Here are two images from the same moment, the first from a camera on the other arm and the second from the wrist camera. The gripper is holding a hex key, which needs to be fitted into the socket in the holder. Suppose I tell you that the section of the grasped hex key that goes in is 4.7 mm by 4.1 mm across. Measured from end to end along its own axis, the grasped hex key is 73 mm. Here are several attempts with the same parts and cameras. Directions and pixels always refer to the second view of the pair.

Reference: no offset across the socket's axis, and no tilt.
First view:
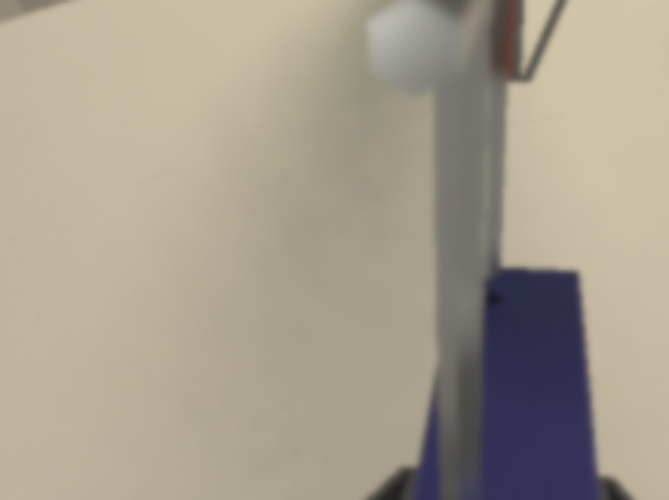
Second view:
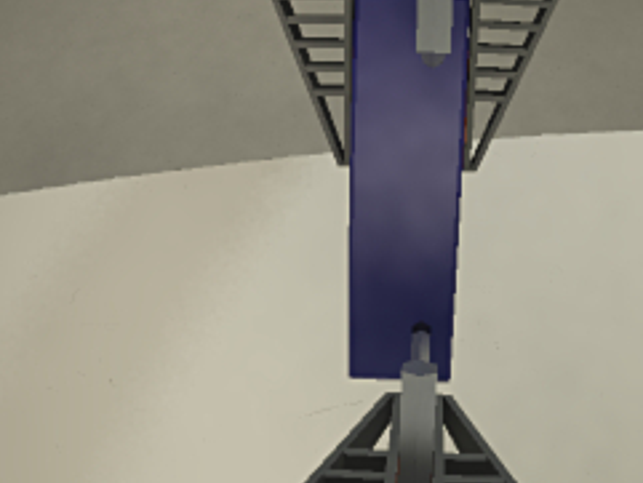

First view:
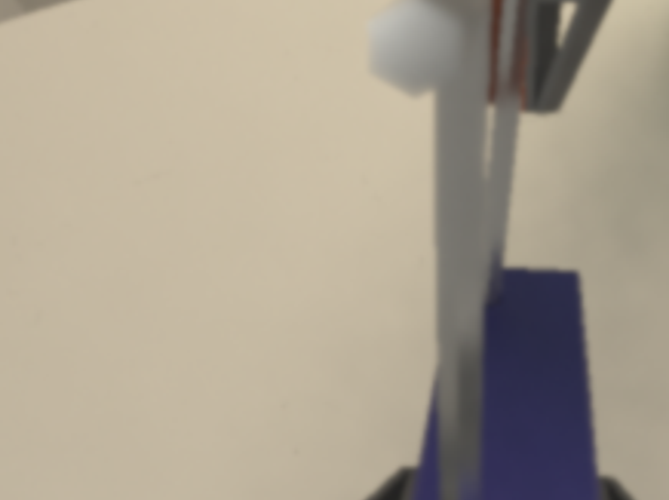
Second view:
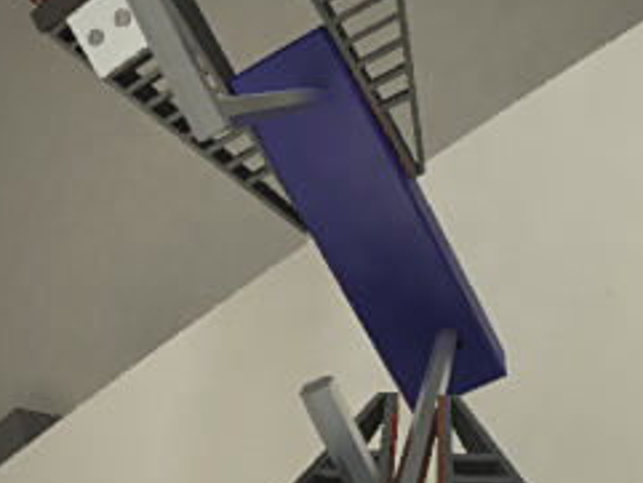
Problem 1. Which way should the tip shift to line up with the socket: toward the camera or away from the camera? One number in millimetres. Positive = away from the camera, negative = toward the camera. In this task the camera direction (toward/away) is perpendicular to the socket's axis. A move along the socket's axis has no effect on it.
2.5
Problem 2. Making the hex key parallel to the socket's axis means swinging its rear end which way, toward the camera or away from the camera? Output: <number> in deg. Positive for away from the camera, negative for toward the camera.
-1

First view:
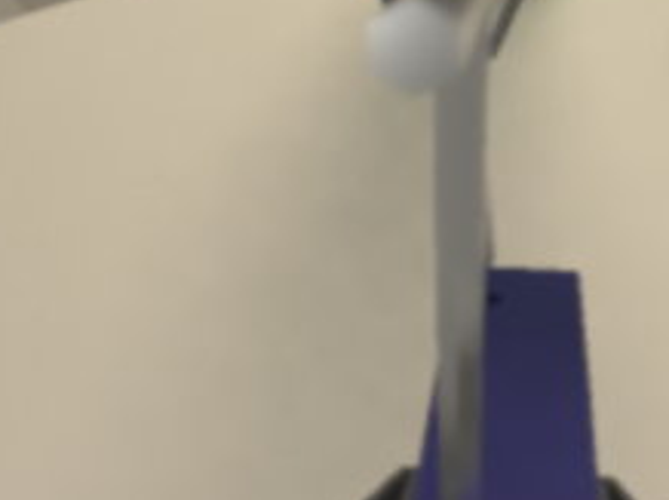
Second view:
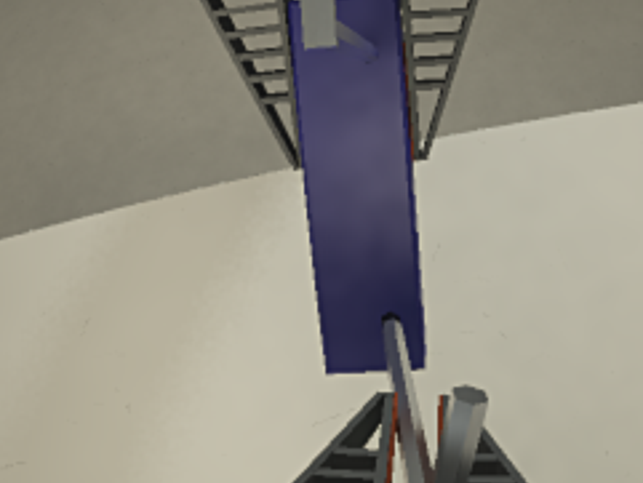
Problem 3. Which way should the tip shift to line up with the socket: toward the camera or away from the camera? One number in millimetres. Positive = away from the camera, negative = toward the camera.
1.9
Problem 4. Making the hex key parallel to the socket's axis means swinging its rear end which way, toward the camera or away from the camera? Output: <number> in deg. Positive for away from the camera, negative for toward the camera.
-3

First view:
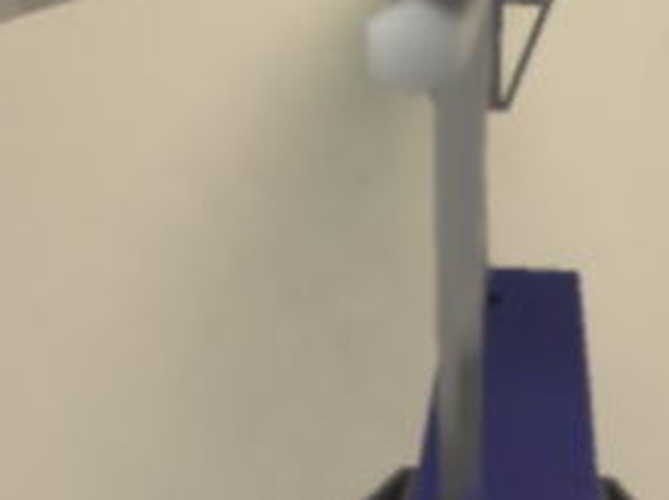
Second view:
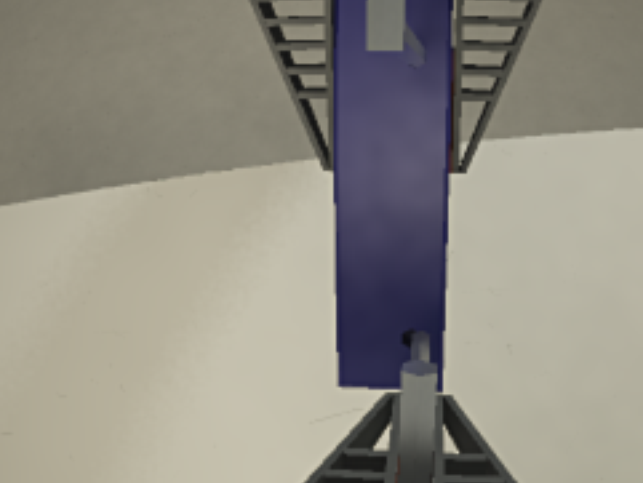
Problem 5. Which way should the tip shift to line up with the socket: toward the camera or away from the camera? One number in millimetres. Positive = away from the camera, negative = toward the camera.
0.3

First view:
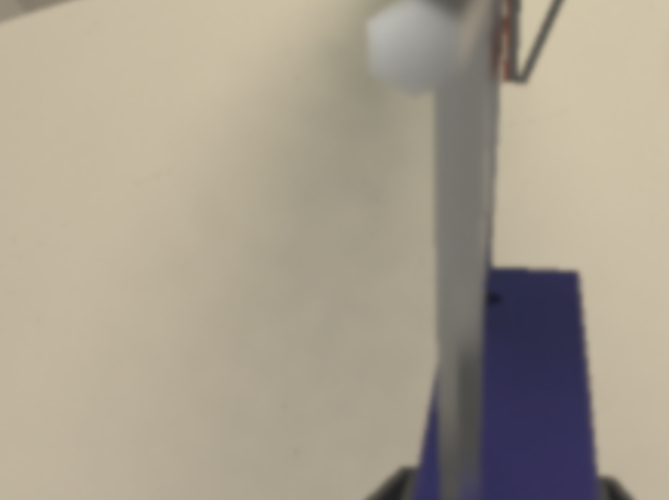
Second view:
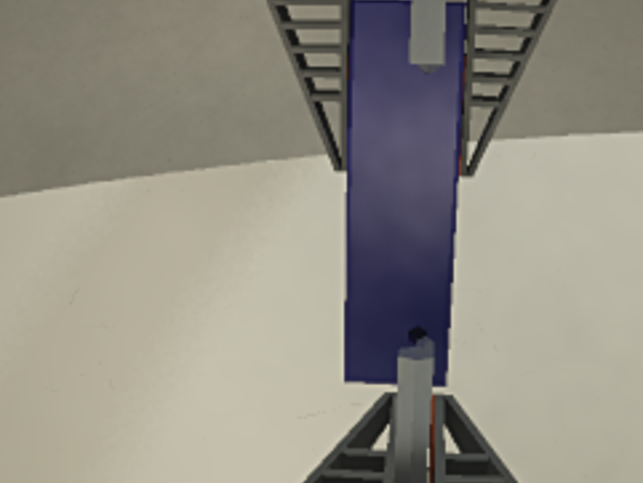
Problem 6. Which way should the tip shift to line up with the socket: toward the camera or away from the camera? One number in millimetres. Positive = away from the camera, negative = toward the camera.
-0.2
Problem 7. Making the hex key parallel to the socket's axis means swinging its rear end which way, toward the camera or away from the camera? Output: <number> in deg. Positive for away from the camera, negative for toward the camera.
2

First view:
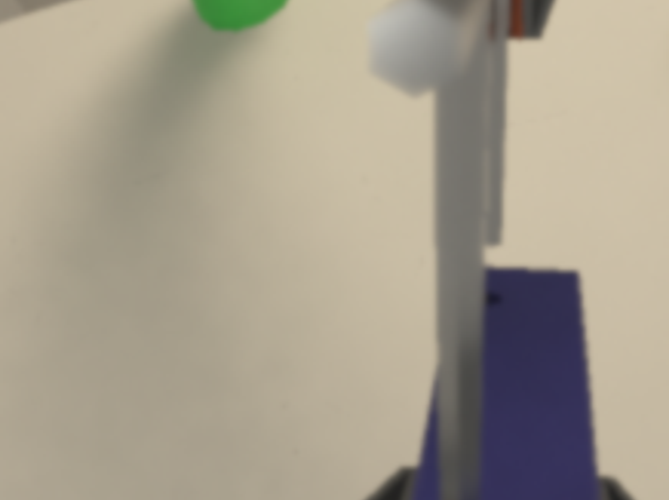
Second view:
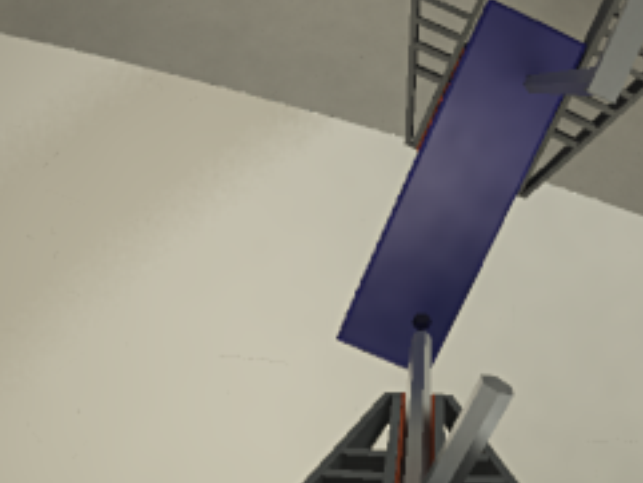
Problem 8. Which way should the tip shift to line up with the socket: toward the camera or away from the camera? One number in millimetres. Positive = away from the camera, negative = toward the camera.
0.0
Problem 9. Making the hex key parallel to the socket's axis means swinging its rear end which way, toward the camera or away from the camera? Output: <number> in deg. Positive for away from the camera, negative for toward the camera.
0
